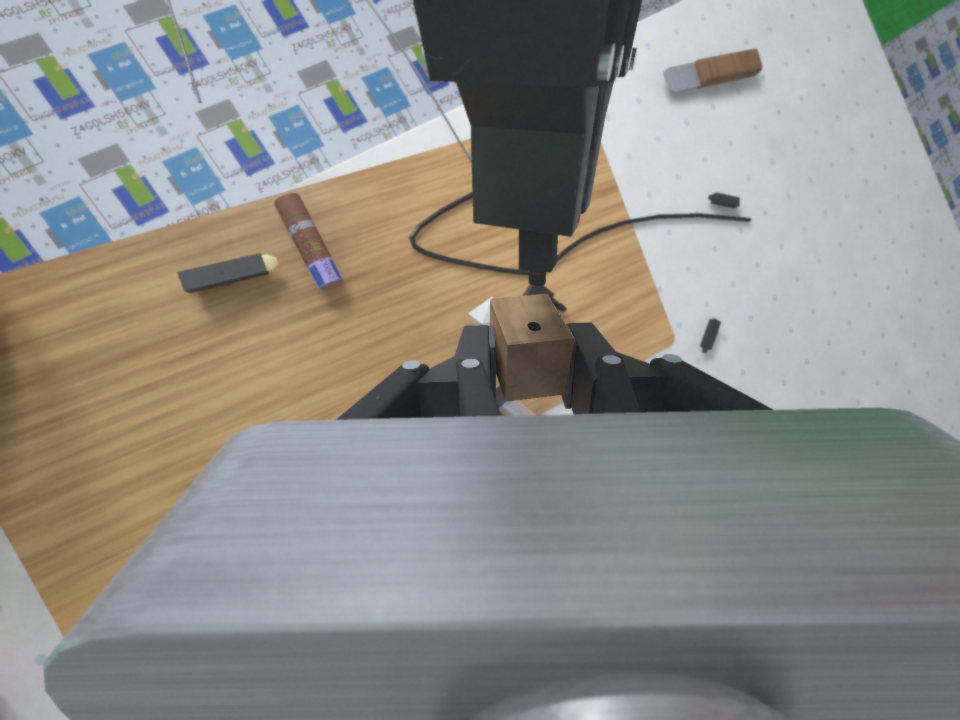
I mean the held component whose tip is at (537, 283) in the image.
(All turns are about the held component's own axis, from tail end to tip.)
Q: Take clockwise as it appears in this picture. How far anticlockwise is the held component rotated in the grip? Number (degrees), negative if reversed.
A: 0

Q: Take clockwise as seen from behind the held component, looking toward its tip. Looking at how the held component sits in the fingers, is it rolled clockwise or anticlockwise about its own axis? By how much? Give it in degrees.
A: 0 degrees
